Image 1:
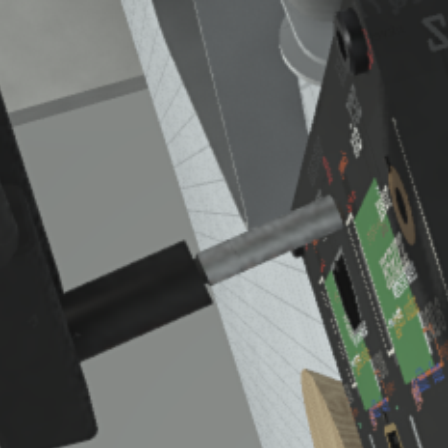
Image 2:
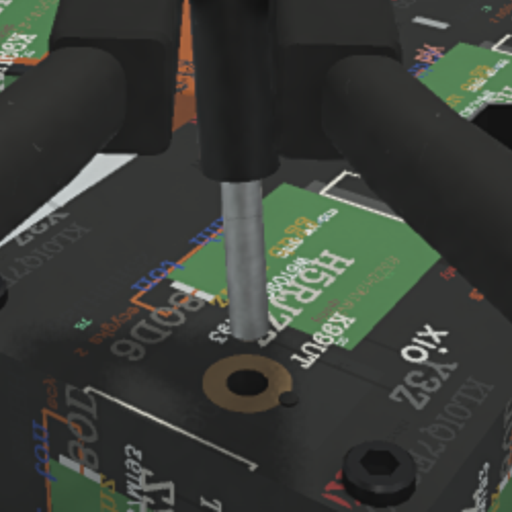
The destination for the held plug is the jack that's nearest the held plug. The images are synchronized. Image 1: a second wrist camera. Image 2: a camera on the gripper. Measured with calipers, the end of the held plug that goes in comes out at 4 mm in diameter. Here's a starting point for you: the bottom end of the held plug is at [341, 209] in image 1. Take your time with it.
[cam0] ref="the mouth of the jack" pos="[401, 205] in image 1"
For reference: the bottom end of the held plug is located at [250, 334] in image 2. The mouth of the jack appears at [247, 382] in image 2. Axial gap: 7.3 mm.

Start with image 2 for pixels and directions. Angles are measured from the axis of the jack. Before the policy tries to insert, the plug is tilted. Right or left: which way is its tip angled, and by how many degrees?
Right, 3 degrees

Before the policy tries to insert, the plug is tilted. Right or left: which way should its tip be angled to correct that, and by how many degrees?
Left, 3 degrees

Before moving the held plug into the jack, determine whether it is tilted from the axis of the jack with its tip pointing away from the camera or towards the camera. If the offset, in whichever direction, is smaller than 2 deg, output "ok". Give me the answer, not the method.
towards

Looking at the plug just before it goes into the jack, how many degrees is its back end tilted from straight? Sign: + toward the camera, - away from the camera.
-6°
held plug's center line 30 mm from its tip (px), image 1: [104, 313]
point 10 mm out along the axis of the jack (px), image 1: [321, 230]
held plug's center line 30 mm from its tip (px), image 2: [232, 49]
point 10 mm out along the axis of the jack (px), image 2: [247, 299]
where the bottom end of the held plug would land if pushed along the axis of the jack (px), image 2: [249, 395]
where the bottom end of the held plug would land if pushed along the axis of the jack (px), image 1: [400, 191]

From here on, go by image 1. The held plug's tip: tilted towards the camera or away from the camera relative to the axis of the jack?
towards

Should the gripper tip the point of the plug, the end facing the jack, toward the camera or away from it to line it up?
Away from it
